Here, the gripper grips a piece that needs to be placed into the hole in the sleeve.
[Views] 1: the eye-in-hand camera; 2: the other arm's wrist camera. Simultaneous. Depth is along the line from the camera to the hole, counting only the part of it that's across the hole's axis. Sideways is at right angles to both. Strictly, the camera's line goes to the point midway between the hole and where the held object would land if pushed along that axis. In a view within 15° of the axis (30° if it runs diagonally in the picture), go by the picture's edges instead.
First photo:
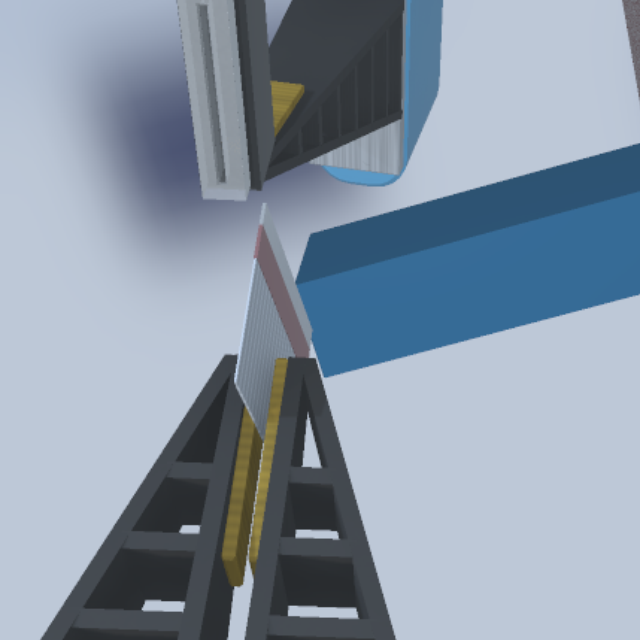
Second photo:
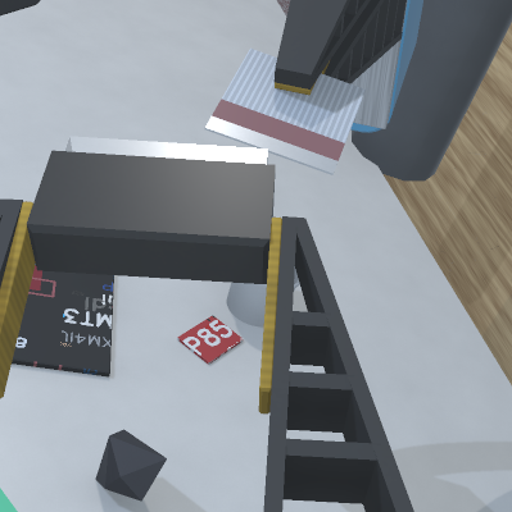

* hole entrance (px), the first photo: (213, 100)
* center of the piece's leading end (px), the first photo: (289, 270)
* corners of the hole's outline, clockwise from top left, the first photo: (198, 6), (206, 7), (226, 183), (219, 182)
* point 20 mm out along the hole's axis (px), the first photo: (187, 167)
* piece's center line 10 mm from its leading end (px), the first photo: (281, 324)
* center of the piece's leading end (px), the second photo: (268, 151)
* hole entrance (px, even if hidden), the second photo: (170, 158)
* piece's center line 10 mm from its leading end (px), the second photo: (282, 122)
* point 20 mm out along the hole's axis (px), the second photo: (184, 89)
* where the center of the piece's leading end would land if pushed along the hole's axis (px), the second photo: (263, 219)
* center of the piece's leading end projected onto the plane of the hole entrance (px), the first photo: (303, 201)

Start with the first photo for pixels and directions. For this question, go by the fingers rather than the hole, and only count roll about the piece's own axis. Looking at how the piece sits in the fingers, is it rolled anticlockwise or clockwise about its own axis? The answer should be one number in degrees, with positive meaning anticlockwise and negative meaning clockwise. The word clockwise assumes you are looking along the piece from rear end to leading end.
10

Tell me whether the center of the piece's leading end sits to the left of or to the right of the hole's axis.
right

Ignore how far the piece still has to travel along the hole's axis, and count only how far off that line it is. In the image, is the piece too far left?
No

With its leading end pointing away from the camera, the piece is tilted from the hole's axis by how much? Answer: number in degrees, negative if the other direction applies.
-13

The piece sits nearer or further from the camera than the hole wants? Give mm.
Further, 11.2 mm.

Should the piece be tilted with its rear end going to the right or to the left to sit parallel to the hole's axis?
left

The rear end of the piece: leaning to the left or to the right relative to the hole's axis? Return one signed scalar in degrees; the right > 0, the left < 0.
4

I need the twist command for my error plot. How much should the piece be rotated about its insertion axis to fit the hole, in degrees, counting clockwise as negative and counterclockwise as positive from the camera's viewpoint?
-10°

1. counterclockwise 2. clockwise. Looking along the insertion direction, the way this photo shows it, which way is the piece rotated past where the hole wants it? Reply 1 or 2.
1
